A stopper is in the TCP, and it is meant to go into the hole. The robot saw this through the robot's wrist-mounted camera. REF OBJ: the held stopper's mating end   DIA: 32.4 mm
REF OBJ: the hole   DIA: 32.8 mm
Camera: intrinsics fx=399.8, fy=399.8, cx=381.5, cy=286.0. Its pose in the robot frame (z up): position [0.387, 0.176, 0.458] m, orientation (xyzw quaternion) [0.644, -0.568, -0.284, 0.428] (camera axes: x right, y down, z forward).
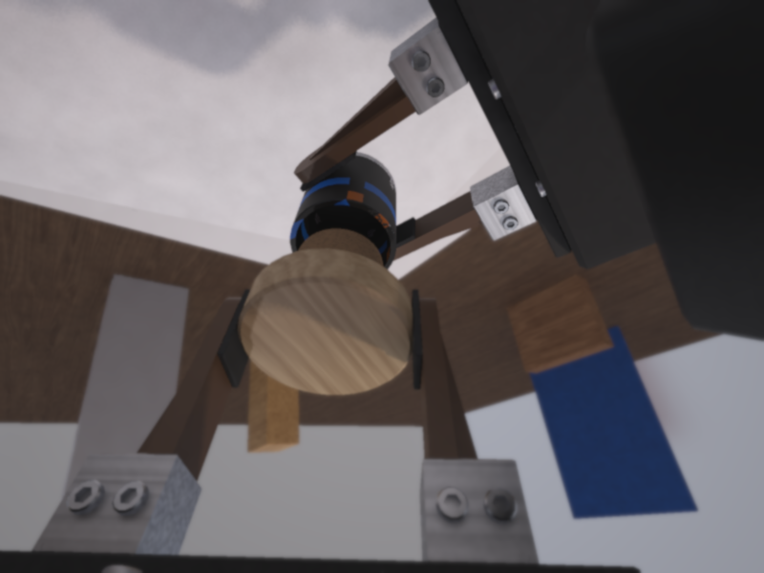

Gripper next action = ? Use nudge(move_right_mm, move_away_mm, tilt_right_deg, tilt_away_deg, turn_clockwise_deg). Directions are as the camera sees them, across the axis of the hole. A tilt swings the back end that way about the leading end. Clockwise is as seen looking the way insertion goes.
nudge(0.0, 0.0, 0, 0, 0)

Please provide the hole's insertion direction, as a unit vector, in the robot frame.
[-0.32, -0.21, -0.92]

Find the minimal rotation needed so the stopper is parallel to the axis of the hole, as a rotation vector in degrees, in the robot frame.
[0, 0, 0]

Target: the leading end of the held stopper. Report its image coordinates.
(340, 265)

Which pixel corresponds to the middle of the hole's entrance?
(343, 247)

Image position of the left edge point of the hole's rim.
(295, 238)

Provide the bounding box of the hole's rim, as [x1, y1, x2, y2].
[295, 204, 390, 283]

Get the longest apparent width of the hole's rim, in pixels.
96 px

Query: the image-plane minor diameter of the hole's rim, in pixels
78 px

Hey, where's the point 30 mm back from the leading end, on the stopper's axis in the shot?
(328, 333)

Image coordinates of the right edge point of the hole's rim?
(389, 255)

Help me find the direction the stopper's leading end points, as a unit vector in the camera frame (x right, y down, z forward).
[0.03, -0.65, 0.76]

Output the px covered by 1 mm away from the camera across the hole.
2.4

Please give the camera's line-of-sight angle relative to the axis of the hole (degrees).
36°

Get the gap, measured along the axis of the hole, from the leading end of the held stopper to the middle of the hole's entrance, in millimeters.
10.0 mm

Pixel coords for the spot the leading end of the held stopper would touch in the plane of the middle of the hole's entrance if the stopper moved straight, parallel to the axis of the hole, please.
(343, 247)
